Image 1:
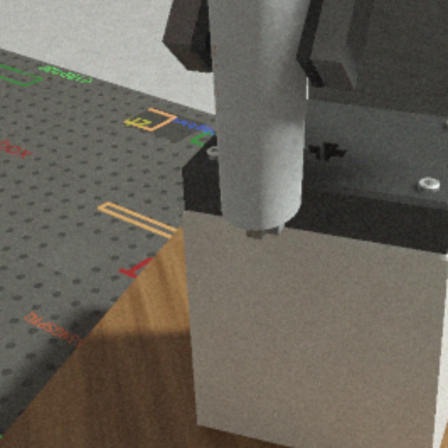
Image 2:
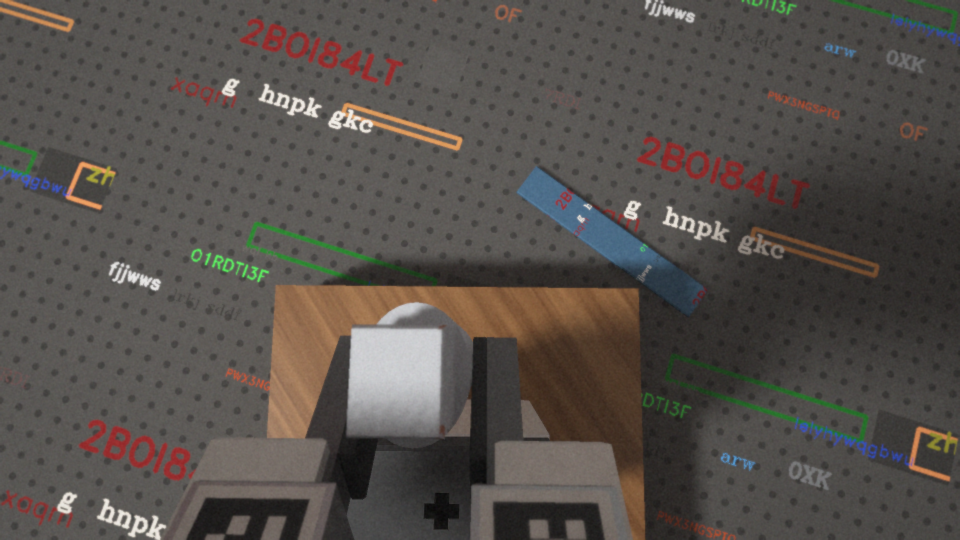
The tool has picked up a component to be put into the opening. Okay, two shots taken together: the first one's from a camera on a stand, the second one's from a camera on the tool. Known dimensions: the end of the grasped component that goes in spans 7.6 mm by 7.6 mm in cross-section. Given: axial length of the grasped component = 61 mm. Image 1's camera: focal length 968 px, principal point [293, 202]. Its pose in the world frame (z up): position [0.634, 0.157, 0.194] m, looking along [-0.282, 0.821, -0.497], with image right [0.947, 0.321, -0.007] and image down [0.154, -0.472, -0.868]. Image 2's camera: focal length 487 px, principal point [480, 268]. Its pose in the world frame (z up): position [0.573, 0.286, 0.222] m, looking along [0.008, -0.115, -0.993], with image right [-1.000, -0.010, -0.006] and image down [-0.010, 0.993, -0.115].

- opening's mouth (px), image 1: [325, 151]
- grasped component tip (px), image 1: [261, 227]
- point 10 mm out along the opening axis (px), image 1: [326, 106]
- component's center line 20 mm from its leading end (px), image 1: [261, 127]
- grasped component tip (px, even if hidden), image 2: [449, 360]
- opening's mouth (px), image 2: [441, 511]
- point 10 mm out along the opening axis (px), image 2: [437, 529]
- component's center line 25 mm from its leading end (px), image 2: [436, 365]
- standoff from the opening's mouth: 1 mm
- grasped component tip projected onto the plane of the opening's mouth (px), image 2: [450, 359]
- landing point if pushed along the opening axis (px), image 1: [261, 233]

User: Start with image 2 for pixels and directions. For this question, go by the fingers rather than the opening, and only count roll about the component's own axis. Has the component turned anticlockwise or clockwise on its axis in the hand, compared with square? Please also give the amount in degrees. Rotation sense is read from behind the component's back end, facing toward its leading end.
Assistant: 0.0 degrees

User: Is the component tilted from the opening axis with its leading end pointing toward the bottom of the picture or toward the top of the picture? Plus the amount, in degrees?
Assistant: 1.9 degrees down

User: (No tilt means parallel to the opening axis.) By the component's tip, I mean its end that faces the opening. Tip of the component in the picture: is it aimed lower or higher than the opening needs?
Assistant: lower

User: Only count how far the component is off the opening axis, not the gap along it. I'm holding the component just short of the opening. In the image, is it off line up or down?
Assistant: up

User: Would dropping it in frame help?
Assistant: Yes

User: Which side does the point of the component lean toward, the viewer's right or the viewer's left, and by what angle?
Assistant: The viewer's right, 1.8°
